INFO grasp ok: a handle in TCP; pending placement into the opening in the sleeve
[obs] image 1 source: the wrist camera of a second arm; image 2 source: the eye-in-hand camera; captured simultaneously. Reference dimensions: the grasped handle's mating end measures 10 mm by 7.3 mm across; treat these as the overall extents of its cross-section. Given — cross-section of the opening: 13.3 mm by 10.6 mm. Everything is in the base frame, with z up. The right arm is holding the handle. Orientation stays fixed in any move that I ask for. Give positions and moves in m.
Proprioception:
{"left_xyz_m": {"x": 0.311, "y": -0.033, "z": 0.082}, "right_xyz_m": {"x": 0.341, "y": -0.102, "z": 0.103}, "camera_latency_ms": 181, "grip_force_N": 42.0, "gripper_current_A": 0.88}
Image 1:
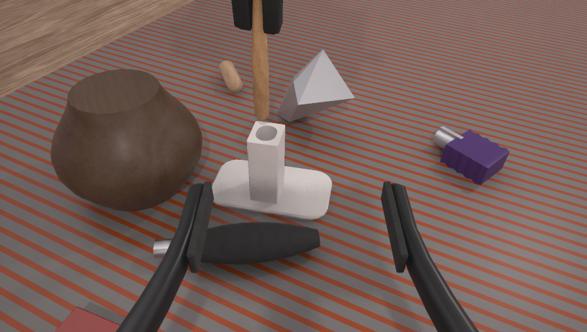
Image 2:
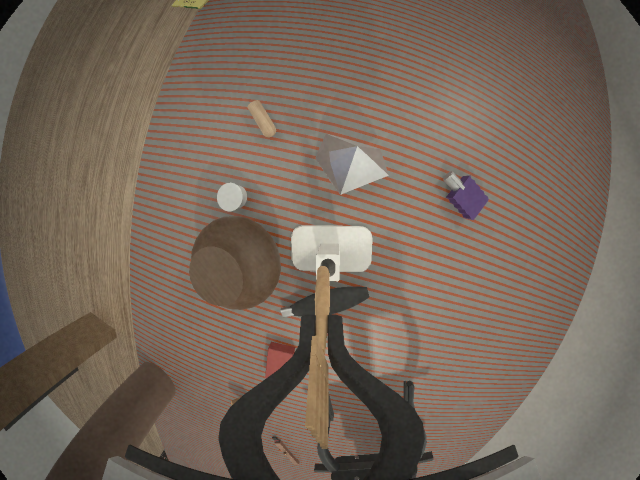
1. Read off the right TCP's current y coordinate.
-0.102
